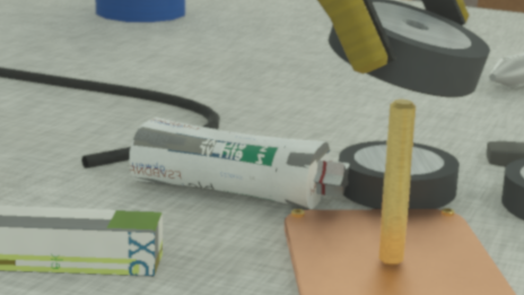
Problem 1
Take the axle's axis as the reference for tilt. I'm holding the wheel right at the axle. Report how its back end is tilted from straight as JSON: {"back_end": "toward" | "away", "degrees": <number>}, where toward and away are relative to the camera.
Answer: {"back_end": "toward", "degrees": 3.3}
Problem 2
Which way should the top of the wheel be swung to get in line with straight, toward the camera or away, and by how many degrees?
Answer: Away from the camera, 3.3°
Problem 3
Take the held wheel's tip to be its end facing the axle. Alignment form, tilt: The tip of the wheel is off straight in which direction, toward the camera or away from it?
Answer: The tip is off straight by 3.3° away from the camera.
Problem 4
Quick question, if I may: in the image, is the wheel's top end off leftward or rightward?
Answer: It is off 14.5° rightward.
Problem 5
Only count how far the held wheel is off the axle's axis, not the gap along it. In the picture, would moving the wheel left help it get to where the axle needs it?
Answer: No
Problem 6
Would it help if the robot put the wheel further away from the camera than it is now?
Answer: No
